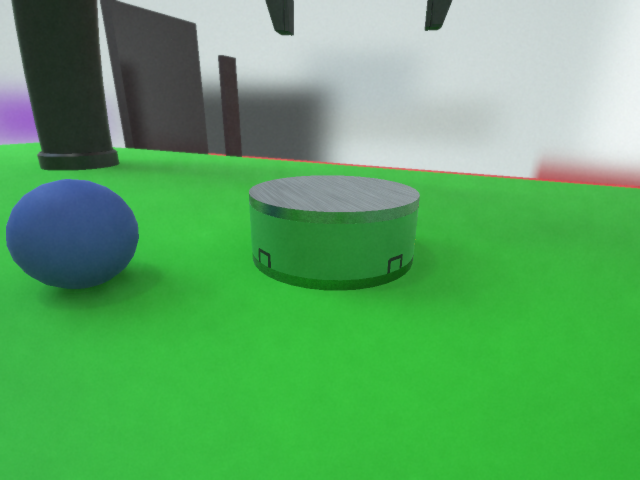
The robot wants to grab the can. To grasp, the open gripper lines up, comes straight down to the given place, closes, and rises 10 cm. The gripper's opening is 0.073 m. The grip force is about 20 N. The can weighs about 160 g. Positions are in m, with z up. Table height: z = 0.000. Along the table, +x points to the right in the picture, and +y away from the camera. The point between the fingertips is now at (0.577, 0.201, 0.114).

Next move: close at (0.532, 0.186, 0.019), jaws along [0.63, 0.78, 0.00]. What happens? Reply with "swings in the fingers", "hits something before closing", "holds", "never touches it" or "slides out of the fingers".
slides out of the fingers
